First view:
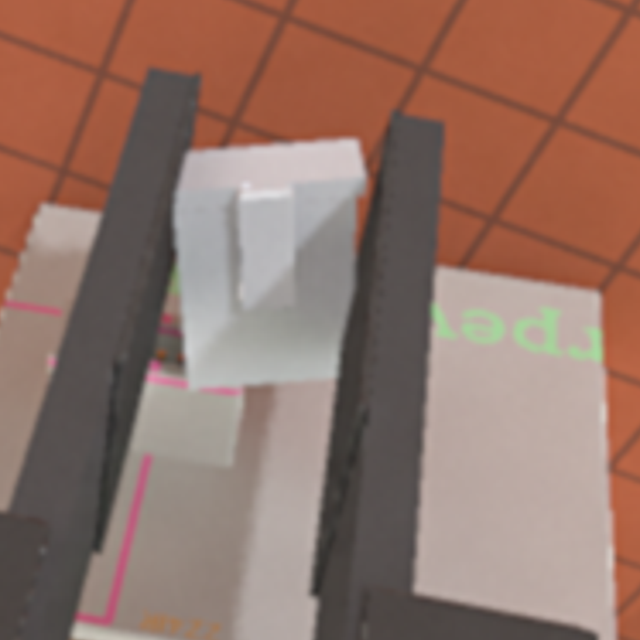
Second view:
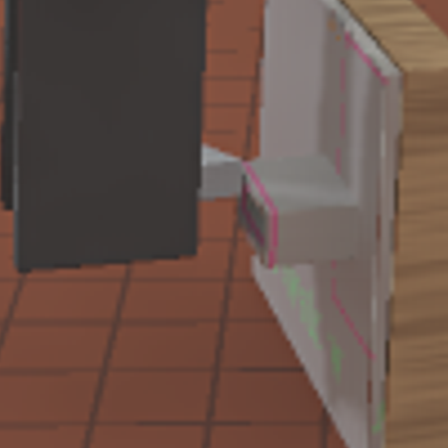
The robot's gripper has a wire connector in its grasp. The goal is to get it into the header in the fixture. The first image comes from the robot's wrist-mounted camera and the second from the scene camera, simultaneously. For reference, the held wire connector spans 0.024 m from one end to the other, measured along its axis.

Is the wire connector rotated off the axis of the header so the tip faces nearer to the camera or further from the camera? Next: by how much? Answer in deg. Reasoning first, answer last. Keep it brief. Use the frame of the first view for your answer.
If it were straight, the wire connector would be seen about 43° from end-on
It's seen about 43° from end-on
Its tail end leans 43 - 43 = 0°
Final answer: 0 degrees

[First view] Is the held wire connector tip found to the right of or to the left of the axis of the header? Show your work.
Tip at (268, 367), header at (151, 341)
Gap along the axis ≈ 1.0 mm
Pushed straight in, it lands at (267, 374)
Its miss has a component of 118.4 px to the right
Scale that way ≈ 10.72 px/mm
Offset = 118.4 / 10.72 = 11.0 mm
Final answer: Right

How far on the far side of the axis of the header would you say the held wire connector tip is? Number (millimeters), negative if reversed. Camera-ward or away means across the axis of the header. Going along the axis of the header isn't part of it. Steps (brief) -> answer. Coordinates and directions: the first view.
The first view: tip at (268, 367), header at (151, 341)
The second view: tip at (224, 169), header at (250, 213)
Let g be the gap along the axis, d the offset away from the first view's camera, and s the offset to the right in the first view
s ≈ 11.0 mm
In the first view it looks -1.7 mm out along the axis: 0.69 g + 0.72 d - 0.04 s = -1.7
In the second view it looks 3.1 mm out along the axis: 0.98 g + 0.07 d + 0.2 s = 3.1
Solving: g = 1.1 mm, d = -2.8 mm
Final answer: -2.8

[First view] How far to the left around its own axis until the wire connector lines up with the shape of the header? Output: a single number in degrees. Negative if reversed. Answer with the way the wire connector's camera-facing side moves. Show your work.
Across its tip, its midline runs from (187, 373) to (349, 361)
Matched to the header, that would run from (188, 360) to (349, 374)
So it's rolled about 13° to the right
Final answer: 13

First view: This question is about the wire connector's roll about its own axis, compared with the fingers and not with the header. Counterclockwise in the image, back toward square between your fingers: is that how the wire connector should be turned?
No

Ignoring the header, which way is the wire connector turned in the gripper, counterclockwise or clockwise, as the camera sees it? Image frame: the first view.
It's turned counterclockwise in the gripper.

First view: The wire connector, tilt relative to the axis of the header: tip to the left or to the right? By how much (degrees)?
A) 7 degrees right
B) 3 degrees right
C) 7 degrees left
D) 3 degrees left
A

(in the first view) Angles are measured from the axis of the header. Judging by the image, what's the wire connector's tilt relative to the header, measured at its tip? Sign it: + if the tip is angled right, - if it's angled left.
7°

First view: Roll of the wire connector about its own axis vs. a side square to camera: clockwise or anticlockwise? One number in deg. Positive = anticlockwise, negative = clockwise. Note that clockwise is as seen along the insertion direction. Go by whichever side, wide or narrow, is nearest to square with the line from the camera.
4
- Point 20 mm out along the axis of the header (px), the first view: (162, 181)
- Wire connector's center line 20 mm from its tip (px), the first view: (263, 204)
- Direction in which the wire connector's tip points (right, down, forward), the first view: [0.05, 0.77, 0.64]
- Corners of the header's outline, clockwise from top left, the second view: (237, 173), (264, 218), (262, 256), (236, 209)
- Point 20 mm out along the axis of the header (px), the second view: (91, 229)
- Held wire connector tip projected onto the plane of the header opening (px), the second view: (232, 168)

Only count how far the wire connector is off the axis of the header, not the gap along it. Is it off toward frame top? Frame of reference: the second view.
Yes

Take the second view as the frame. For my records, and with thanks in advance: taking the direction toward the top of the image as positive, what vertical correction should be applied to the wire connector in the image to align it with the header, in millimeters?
-6.1 mm

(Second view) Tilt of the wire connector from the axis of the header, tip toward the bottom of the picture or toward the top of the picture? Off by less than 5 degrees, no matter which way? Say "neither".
neither
